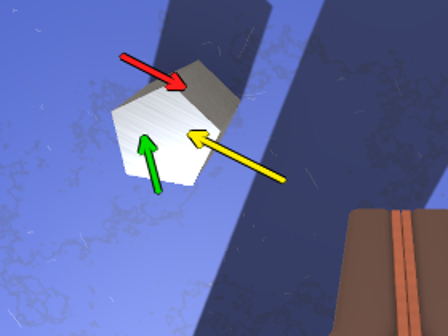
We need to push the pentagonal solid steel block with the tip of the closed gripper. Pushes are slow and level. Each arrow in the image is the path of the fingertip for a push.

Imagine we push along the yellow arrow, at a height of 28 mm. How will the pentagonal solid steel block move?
It slides along with almost no turn.
